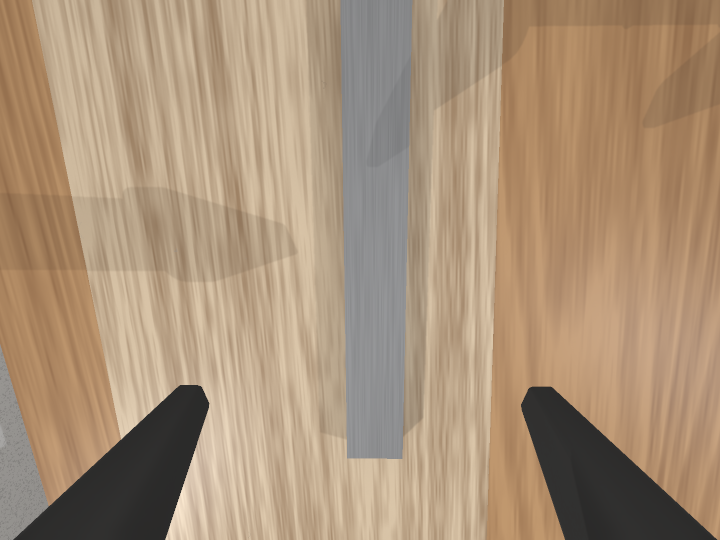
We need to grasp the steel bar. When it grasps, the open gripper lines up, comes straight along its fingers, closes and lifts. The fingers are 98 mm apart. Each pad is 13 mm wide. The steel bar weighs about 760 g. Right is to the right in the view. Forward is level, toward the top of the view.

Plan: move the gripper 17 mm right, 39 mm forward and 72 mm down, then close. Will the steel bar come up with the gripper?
Yes.
